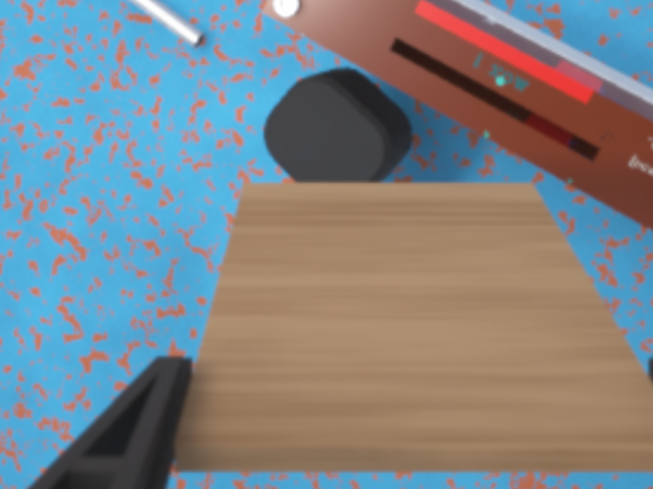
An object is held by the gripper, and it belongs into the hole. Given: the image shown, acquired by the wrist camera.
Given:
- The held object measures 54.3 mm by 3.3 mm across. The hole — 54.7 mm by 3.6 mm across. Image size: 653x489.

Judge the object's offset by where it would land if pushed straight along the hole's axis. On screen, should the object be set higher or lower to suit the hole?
higher
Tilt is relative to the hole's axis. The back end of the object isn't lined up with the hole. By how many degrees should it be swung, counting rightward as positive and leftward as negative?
-18°
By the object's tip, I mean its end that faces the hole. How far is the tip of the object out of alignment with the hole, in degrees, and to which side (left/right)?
18 degrees, left
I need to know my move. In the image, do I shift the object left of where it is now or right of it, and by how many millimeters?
Right of it, 11.4 mm
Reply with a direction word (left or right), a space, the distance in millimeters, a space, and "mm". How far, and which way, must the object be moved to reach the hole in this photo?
right 11.4 mm
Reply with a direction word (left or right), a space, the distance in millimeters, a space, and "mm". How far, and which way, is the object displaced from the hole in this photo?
left 11.4 mm
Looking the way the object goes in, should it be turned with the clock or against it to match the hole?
With it
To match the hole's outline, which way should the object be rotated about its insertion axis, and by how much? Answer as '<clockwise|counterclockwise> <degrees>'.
clockwise 26
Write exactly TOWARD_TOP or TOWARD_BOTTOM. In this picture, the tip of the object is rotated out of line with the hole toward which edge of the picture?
TOWARD_TOP
